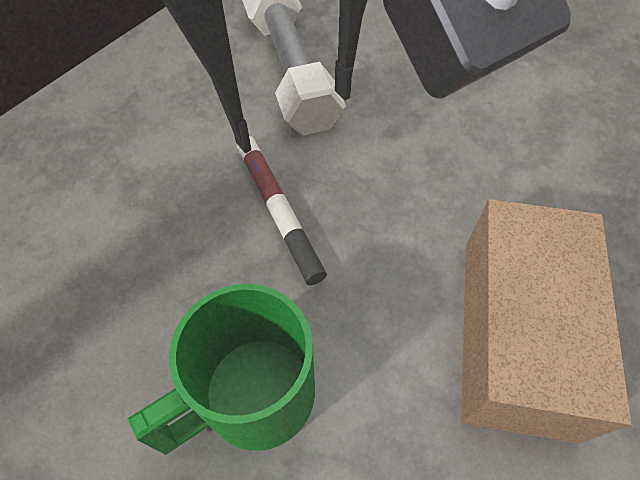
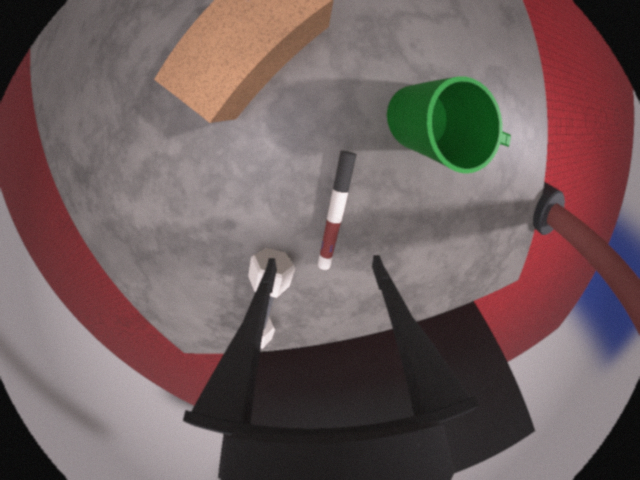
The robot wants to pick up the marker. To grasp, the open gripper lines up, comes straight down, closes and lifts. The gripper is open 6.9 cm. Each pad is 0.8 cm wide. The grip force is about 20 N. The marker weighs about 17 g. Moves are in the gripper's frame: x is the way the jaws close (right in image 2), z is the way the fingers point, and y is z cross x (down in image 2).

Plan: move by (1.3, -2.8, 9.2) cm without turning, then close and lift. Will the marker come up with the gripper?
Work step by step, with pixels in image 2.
Open fingertips: (299, 184) and (366, 183)
Their height above the table: 0.7 cm
Way in: clear.
The fingers overlap it by 1.0 cm from their tips.
Width at the pads: 1.7 cm
Once gripped, the pads press on it head-on.
Weight: about 17 g
Center of mass: (335, 215), 3.7 cm horizontally from the middle of where it's gripped
The pads can hold that.
Answer: Yes

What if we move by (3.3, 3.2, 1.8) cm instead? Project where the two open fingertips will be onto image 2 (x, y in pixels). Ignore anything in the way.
(322, 279) and (398, 275)

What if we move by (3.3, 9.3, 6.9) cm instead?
(321, 286) and (376, 283)

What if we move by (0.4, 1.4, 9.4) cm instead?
(293, 219) and (355, 218)

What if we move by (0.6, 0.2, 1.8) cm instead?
(287, 251) and (374, 248)
